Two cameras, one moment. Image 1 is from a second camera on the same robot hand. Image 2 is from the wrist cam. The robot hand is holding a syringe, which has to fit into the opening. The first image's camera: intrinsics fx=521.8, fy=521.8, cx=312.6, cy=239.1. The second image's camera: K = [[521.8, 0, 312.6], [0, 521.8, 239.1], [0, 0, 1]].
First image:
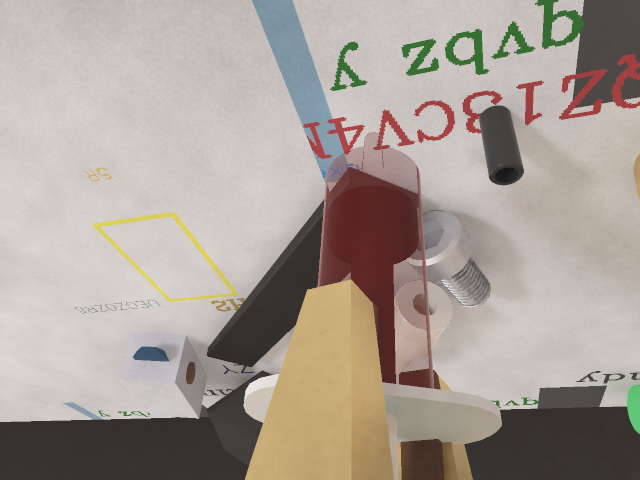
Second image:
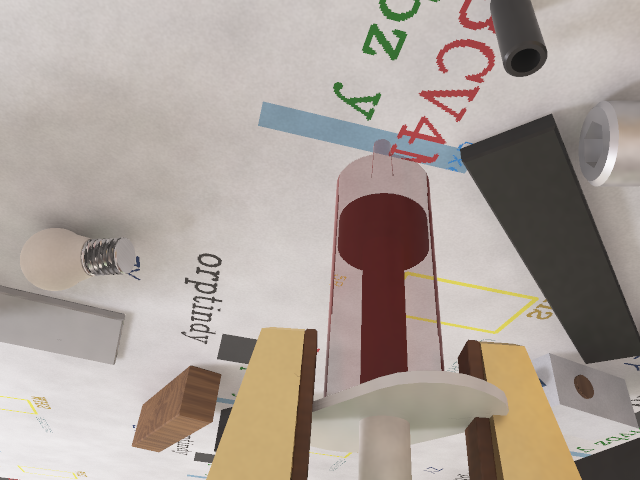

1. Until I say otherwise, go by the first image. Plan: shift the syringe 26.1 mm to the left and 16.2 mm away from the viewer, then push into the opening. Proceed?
Not yet. That move goes the wrong way. Shift the syringe 26.1 mm to the right and 16.2 mm away from the viewer. Then push it straight in.
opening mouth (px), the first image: (506, 175)
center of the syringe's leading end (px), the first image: (372, 138)
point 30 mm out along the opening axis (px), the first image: (530, 296)
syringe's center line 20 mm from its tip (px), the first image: (372, 214)
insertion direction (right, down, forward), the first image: [0.07, -0.80, 0.59]
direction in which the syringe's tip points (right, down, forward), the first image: [0.07, -0.80, 0.59]
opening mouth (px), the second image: (525, 60)
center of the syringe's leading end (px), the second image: (382, 145)
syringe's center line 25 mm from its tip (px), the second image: (382, 242)
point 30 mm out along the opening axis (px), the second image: (562, 190)
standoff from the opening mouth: 0.2 mm
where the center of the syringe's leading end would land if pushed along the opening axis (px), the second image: (382, 144)
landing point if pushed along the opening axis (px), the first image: (372, 137)

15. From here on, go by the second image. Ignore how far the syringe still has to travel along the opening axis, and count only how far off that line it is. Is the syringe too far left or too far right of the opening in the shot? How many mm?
Left, 27.5 mm

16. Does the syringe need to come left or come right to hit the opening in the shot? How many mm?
Right, 27.5 mm

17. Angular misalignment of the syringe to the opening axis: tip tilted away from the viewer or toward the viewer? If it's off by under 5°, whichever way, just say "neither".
neither

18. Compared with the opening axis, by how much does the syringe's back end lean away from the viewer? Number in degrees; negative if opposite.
0
